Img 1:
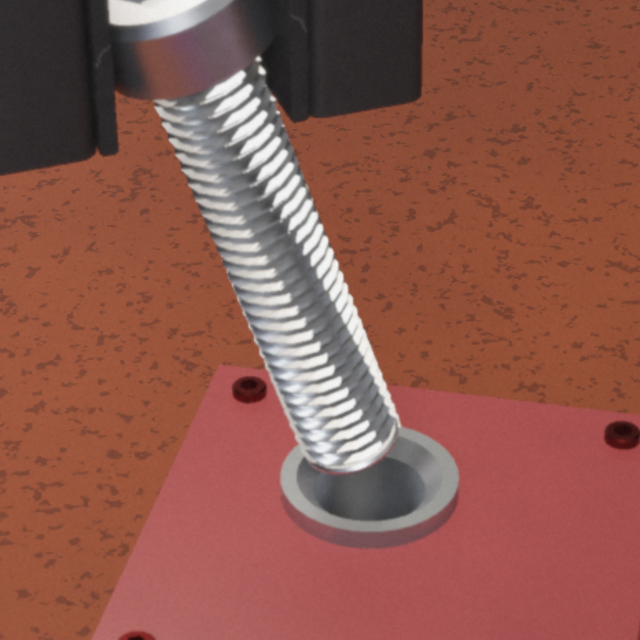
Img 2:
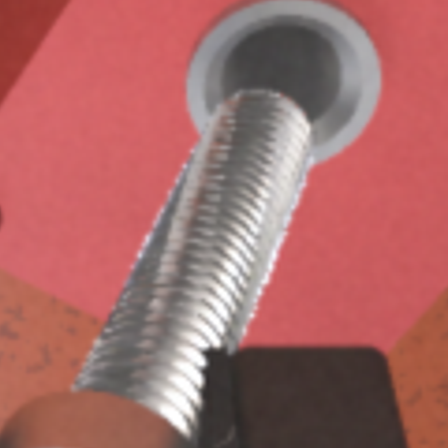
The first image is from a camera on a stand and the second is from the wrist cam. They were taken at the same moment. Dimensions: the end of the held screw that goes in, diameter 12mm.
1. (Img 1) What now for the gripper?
Tilt the held screw's tail end 16 degrees right and 7 degrees away from the camera, pivoting on its leading end. Move the held screw 2 mm right and 3 mm away from the camera. Then guide it straight in.
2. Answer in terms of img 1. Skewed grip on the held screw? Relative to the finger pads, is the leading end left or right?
right
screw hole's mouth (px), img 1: (369, 475)
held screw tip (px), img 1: (352, 440)
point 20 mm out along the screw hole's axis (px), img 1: (369, 335)
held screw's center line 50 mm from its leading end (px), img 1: (213, 99)
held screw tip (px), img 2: (262, 137)
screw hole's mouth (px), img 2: (283, 87)
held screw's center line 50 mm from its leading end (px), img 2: (130, 429)
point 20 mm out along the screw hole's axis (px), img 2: (303, 182)
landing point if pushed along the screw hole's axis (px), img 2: (256, 104)
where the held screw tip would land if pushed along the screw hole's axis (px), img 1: (352, 490)
